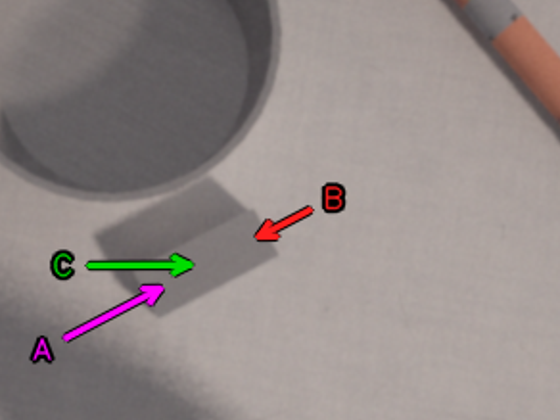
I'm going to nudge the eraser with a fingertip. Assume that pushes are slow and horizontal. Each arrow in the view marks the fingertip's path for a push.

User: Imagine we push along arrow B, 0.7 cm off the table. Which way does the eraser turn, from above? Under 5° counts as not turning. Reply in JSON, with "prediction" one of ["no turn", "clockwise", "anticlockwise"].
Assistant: {"prediction": "no turn"}
